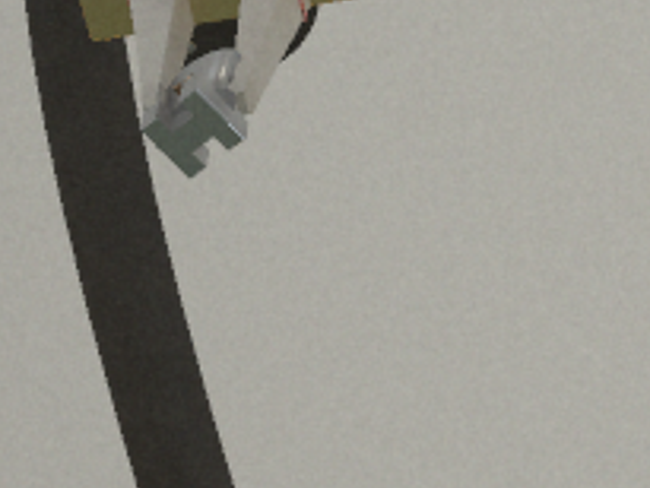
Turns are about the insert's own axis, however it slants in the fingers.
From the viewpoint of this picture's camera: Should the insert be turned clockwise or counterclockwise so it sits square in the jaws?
clockwise
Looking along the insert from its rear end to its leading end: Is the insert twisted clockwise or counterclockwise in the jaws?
clockwise
